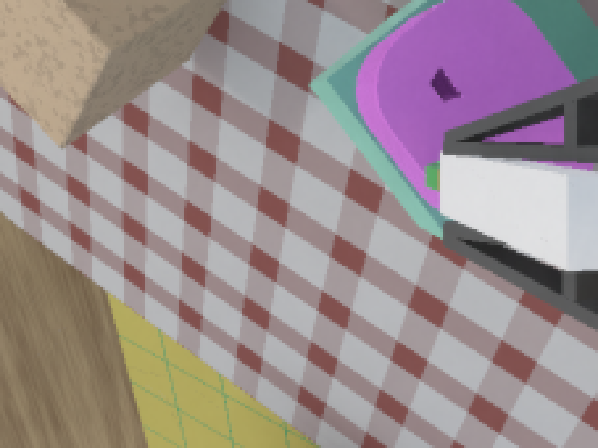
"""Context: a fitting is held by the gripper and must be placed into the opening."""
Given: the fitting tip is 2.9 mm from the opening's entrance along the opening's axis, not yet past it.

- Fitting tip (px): (432, 176)
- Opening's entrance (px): (444, 86)
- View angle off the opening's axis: 13.7 deg
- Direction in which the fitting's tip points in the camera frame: [-0.13, -0.01, 0.99]
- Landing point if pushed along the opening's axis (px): (428, 174)
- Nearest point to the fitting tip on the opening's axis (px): (448, 86)
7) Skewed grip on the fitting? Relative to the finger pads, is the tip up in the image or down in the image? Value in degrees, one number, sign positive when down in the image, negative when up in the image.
0.0
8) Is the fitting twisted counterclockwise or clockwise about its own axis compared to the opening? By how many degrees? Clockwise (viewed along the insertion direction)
Clockwise, 38.0 deg
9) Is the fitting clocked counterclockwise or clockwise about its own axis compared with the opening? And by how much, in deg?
Clockwise, 38.0 deg
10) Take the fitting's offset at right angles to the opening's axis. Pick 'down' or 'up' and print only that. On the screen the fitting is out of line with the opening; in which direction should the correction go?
up
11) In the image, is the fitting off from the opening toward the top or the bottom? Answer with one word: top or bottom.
bottom
